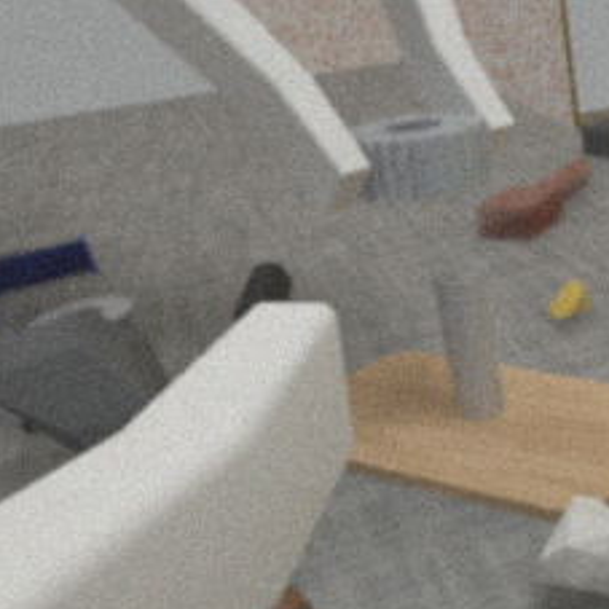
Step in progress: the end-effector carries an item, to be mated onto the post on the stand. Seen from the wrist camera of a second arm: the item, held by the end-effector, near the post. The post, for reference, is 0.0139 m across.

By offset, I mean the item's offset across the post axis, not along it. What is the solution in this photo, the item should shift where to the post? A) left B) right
B
